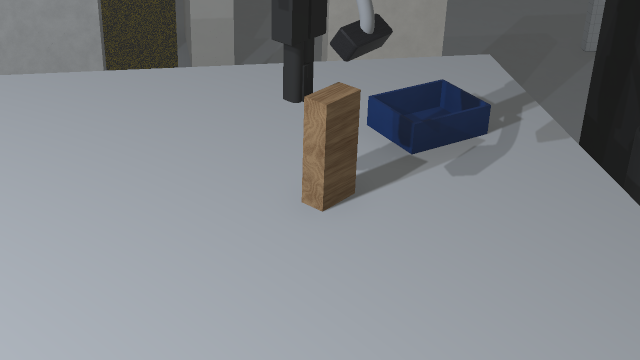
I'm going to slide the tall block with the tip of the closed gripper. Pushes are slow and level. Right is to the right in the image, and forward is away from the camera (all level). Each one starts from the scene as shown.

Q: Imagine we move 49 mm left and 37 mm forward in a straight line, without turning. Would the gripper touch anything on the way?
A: No.

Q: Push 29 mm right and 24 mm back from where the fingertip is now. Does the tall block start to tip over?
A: Yes

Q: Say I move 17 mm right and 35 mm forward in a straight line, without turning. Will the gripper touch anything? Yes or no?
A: No

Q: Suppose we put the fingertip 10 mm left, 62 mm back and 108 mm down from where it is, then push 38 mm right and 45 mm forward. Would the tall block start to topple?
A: No.
